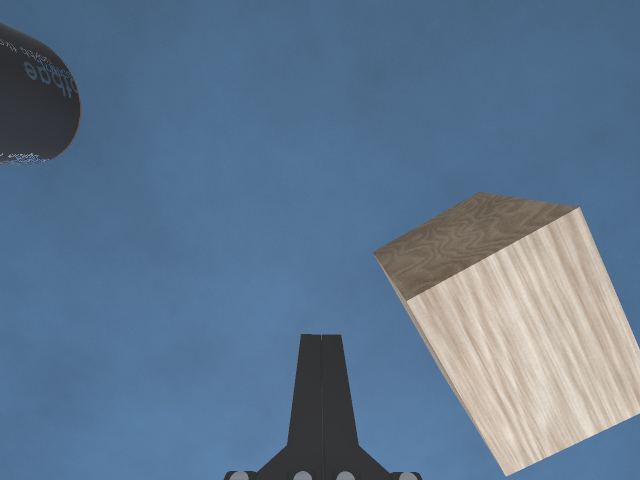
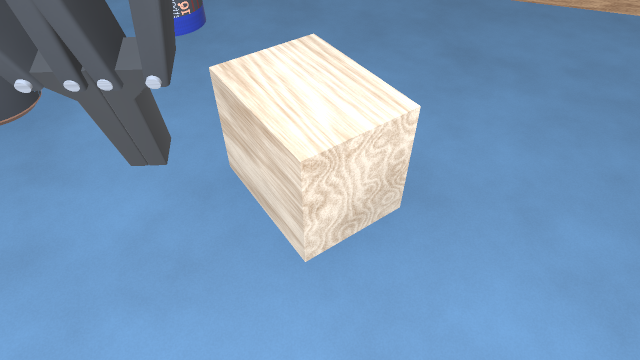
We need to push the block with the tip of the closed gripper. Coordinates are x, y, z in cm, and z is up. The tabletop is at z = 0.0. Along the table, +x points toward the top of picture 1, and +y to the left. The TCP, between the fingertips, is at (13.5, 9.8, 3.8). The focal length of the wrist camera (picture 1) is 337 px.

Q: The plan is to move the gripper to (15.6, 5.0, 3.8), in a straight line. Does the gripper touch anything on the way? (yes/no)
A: yes

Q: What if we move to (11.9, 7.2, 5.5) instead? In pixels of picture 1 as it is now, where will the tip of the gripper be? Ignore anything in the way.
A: (396, 411)

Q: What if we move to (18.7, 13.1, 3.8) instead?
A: (230, 215)

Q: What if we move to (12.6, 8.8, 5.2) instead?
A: (350, 390)

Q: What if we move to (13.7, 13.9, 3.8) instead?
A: (215, 345)

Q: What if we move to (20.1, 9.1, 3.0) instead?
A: (338, 176)

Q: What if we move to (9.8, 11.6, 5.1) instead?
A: (273, 456)
